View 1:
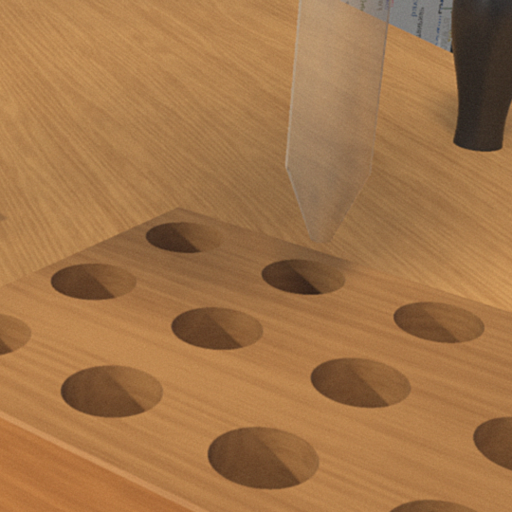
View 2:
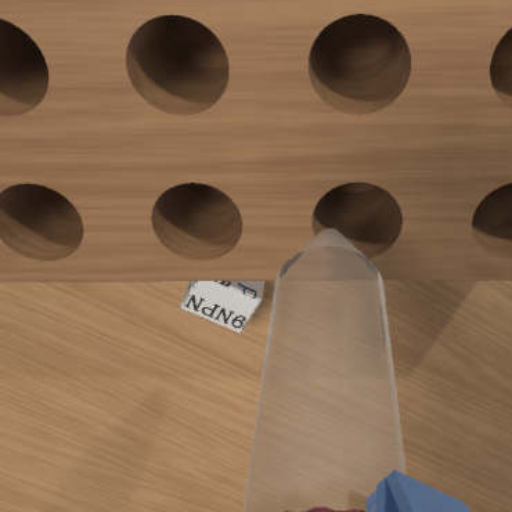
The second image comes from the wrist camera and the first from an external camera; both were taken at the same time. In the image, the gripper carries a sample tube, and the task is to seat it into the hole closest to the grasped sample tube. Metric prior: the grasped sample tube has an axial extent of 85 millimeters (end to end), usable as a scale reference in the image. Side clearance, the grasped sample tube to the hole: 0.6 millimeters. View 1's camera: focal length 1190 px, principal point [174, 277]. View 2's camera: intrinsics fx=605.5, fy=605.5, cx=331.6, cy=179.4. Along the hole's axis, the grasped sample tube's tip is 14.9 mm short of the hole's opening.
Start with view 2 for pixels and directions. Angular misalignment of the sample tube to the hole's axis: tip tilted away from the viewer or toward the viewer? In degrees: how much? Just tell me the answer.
0°
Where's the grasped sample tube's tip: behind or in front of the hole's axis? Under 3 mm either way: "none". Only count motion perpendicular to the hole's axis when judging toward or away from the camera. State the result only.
in front
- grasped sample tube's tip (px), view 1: [320, 238]
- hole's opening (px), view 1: [303, 276]
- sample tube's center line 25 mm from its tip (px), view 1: [329, 149]
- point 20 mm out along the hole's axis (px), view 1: [309, 209]
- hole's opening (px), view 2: [357, 222]
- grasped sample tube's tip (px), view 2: [329, 238]
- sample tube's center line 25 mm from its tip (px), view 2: [329, 307]
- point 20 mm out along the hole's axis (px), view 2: [360, 267]
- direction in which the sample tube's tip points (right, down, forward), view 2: [0.00, -0.46, 0.89]
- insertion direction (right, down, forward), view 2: [0.00, -0.46, 0.89]
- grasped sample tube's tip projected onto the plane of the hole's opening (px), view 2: [329, 206]
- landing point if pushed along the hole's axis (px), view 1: [315, 289]
